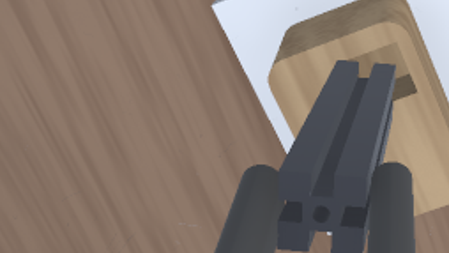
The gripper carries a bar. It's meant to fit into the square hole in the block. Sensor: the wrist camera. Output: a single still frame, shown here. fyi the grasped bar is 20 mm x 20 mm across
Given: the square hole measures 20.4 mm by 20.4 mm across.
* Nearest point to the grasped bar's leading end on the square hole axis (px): [379, 83]
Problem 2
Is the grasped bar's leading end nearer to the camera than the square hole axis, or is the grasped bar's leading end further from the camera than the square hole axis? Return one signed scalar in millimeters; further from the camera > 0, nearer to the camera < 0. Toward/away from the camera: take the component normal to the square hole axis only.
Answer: 3
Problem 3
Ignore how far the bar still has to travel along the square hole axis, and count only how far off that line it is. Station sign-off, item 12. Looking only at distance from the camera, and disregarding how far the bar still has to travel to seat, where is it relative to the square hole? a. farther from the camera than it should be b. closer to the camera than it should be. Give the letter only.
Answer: a
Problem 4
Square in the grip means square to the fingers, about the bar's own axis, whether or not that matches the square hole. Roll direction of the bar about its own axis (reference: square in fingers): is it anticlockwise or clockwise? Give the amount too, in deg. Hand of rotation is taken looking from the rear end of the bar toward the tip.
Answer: 4.8 degrees clockwise
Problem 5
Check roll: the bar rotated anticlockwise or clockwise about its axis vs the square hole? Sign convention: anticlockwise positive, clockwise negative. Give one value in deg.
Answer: -25.1
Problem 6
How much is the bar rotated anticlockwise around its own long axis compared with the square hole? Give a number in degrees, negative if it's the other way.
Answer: -25.1
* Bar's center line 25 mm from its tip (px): [356, 114]
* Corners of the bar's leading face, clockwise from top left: [337, 59], [395, 64], [392, 119], [334, 115]
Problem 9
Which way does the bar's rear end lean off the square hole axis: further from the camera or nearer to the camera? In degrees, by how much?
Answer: 5.5 degrees nearer
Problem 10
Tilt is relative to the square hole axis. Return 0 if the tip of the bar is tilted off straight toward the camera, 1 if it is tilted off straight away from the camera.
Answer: 1
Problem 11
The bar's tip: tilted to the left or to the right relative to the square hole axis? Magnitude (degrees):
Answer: 4.4 degrees right
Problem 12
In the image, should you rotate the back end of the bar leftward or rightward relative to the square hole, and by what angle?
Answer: Rightward, 4.4°
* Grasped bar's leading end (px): [365, 90]
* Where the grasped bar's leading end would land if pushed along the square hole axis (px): [365, 83]
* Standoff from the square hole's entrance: 6 mm
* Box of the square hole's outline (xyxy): [341, 41, 417, 111]
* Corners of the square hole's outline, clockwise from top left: [341, 62], [396, 41], [417, 92], [364, 111]
